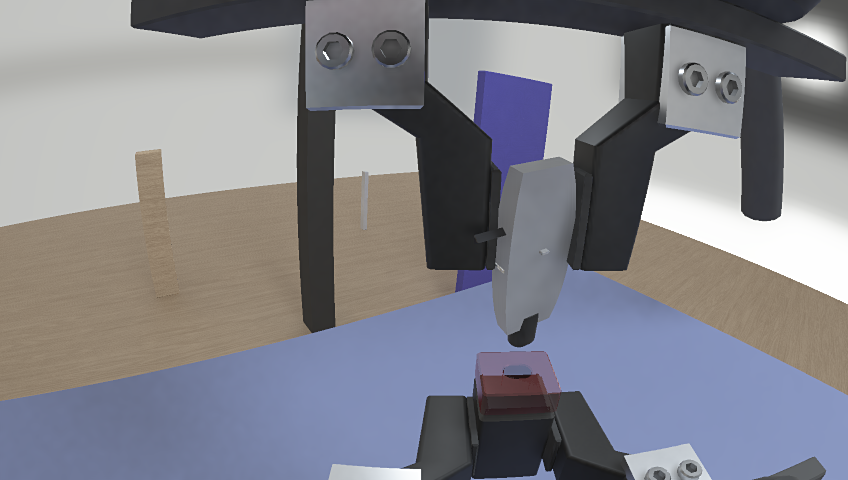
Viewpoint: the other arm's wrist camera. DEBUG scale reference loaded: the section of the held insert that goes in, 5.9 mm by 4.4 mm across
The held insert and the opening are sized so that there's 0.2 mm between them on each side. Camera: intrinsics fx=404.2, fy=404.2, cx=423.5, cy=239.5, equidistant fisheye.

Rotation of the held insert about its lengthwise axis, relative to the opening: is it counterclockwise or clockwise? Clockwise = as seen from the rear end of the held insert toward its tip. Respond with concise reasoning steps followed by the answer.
Across its tip, its midline runs from (509, 343) to (532, 333)
Matched to the opening, that would run from (507, 339) to (534, 337)
So it's rolled about 25° counterclockwise
So: counterclockwise
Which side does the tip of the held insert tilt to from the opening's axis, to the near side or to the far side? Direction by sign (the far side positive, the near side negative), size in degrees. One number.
+11
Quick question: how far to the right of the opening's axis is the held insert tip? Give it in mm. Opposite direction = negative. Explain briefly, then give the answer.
Tip at (521, 338), opening at (517, 371)
Gap along the axis ≈ 9.9 mm
Pushed straight in, it lands at (514, 375)
Its miss has a component of 1.8 px left
Scale that way ≈ 4.54 px/mm
Offset = 1.8 / 4.54 = 0.4 mm
So: -0.4
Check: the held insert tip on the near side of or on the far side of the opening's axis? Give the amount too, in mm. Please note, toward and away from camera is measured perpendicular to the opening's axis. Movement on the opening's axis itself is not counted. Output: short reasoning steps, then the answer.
Tip at (521, 338), opening at (517, 371)
Gap along the axis ≈ 9.9 mm
Pushed straight in, it lands at (514, 375)
Its miss has a component of 5.3 px to the near side
Scale that way ≈ 2.81 px/mm
Offset = 5.3 / 2.81 = 1.9 mm
So: 1.9 mm to the near side
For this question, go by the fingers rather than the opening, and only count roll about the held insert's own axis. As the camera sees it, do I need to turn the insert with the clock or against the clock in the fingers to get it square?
with
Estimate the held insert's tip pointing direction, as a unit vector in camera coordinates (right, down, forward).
[0.04, 0.85, 0.52]
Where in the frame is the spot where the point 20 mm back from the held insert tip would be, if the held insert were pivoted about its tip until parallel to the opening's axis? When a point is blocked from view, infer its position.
(533, 247)
